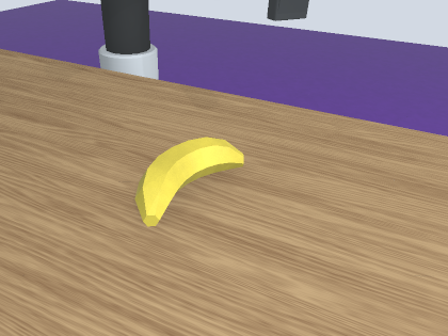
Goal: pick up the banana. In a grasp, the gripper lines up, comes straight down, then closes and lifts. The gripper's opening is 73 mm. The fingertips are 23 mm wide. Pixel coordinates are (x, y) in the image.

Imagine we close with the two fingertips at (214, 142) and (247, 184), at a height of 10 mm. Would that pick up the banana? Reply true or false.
true
